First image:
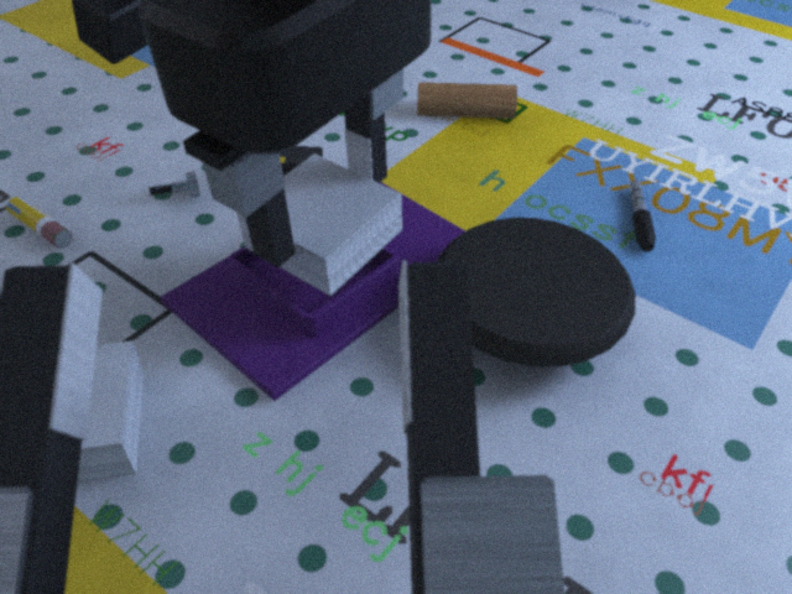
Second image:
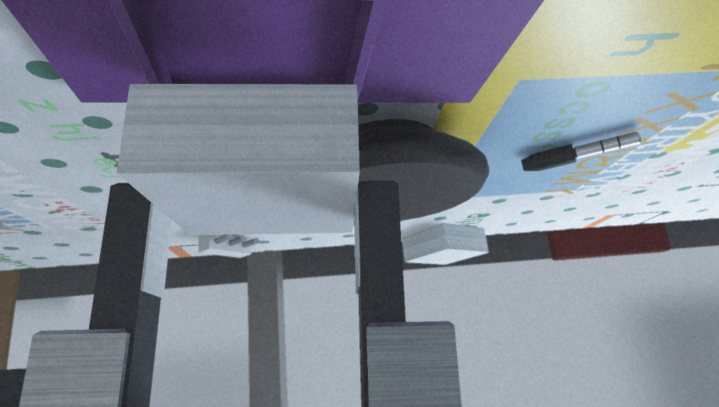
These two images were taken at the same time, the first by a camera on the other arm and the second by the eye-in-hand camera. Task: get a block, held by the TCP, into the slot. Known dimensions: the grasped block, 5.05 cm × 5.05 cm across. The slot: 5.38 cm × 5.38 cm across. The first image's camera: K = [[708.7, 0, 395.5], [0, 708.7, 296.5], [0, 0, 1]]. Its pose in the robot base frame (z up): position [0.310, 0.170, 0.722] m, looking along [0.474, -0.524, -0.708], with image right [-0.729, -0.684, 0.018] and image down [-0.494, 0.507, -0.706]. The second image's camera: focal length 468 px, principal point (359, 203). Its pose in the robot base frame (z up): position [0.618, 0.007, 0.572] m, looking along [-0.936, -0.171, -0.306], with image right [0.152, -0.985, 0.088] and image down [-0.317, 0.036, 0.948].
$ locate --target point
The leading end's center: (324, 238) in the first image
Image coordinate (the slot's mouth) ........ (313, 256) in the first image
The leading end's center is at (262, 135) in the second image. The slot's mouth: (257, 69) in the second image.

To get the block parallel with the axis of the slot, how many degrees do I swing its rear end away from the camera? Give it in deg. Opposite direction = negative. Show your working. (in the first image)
Leading end at (324, 238)
20 mm back along its center line: (319, 205)
If it were straight, that would be at (322, 203)
The difference has a component of 1.1 px nearer to the camera
At about 1.42 px/mm, that's 1.1 / 1.42 = 0.8 mm
Its rear end leans asin(0.8 / 20) = 2° that way, so its leading end points further from the camera
=> +2

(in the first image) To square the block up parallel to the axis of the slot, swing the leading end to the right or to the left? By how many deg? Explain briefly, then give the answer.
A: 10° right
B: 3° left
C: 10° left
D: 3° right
Leading end at (324, 238)
20 mm back along its center line: (319, 205)
If it were straight, that would be at (322, 203)
The difference has a component of 2.2 px to the left
At about 2.31 px/mm, that's 2.2 / 2.31 = 1.0 mm
Its rear end leans asin(1.0 / 20) = 3° that way, so its leading end points to the right
=> B

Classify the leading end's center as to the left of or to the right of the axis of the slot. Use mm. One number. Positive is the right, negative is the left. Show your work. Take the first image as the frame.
Leading end at (324, 238), slot at (313, 256)
Gap along the axis ≈ 15.5 mm
Pushed straight in, it lands at (326, 264)
Its miss has a component of 11.7 px to the right
Scale that way ≈ 2.13 px/mm
Offset = 11.7 / 2.13 = 5.5 mm
=> +5.5

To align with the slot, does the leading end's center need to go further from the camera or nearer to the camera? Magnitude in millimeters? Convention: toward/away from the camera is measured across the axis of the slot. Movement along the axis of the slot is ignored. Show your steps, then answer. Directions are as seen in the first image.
The first image: leading end at (324, 238), slot at (313, 256)
The second image: leading end at (262, 135), slot at (257, 69)
Let g be the gap along the axis, d the offset away from the first image's camera, and s the offset to the right in the first image
s ≈ 5.5 mm
In the first image it looks 7.5 mm out along the axis: 0.75 g + 0.66 d - 0.01 s = 7.5
In the second image it looks 17.5 mm out along the axis: 0.83 g - 0.45 d + 0.34 s = 17.5
Solving: g = 15.5 mm, d = -6.2 mm
=> Further, 6.2 mm

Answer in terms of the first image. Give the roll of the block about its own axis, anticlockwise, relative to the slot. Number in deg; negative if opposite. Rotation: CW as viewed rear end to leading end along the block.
+6
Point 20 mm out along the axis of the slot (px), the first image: (311, 223)
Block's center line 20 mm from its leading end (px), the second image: (258, 203)
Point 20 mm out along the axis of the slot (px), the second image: (259, 136)
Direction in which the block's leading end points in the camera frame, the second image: [-0.03, -0.95, 0.32]
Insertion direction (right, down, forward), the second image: [-0.09, -0.95, 0.31]
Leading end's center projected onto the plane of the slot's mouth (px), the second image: (260, 86)

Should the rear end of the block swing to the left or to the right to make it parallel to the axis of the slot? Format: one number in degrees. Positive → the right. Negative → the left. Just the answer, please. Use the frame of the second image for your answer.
+4

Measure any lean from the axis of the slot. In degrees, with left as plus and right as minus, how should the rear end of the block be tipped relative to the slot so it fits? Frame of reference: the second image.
-4°
